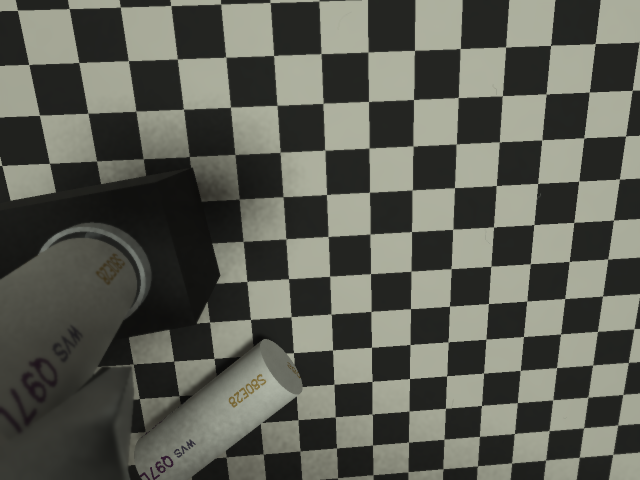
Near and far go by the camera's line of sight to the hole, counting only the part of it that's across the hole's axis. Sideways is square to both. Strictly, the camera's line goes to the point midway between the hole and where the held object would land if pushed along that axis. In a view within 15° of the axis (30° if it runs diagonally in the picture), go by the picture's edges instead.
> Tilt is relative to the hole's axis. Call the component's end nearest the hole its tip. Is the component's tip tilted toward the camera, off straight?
No.
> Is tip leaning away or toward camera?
away
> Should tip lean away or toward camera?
toward
